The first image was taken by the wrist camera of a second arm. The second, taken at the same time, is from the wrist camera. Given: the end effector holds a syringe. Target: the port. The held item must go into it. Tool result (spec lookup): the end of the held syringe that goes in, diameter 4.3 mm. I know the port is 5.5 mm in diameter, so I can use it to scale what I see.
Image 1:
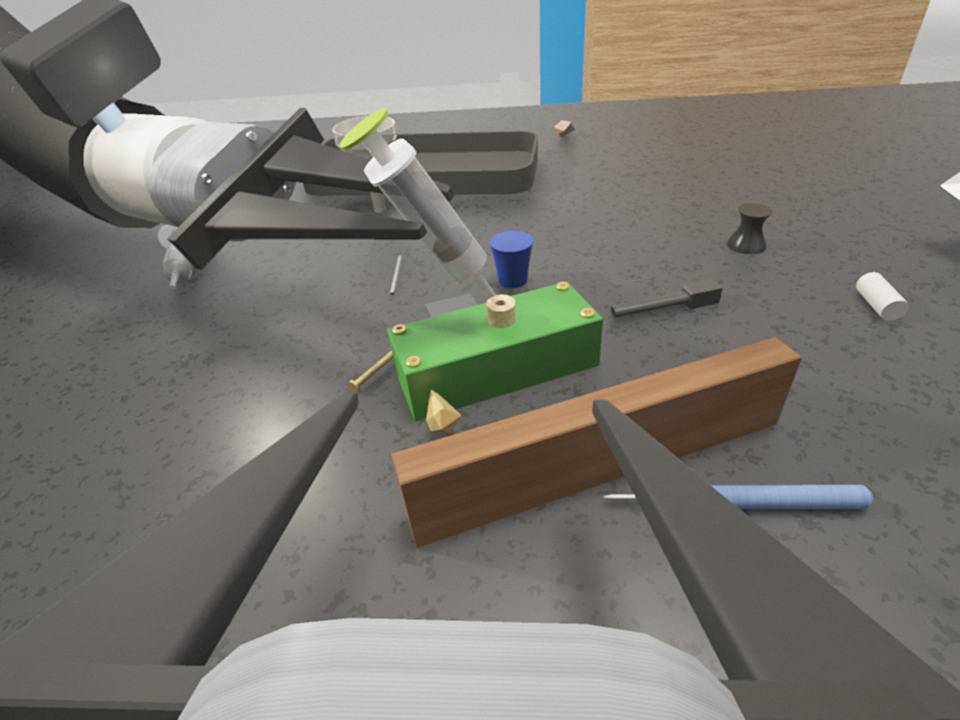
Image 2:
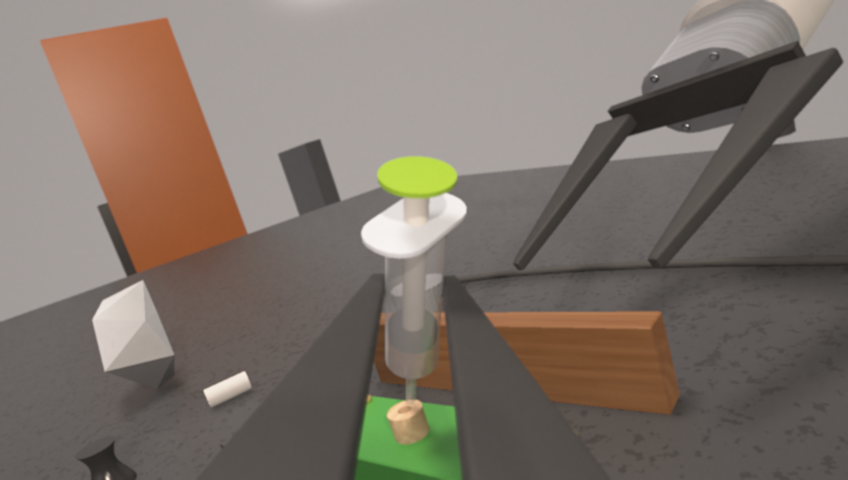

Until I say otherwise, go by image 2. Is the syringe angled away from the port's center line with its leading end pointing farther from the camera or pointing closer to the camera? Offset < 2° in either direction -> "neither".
Farther

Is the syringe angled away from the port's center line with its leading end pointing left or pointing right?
Left
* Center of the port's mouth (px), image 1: [500, 302]
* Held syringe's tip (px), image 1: [495, 301]
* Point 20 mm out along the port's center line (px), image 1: [498, 266]
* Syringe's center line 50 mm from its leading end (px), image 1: [434, 220]
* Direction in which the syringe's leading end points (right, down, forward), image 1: [0.54, 0.62, 0.57]
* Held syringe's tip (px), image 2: [410, 401]
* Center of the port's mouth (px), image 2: [404, 409]
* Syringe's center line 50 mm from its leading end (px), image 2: [413, 299]
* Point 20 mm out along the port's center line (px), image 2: [388, 362]
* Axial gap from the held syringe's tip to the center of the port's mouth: 2.9 mm
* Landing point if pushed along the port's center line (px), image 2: [412, 408]
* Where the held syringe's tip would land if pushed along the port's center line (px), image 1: [496, 306]

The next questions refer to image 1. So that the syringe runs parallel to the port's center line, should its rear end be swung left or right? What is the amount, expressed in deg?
Right, 29°

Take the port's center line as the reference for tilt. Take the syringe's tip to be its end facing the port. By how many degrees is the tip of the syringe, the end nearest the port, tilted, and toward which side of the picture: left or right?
29° to the right

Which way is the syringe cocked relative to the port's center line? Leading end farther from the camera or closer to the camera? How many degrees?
Farther, 3°

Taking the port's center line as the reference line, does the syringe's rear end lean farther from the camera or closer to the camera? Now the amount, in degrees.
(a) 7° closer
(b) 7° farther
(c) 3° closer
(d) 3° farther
c
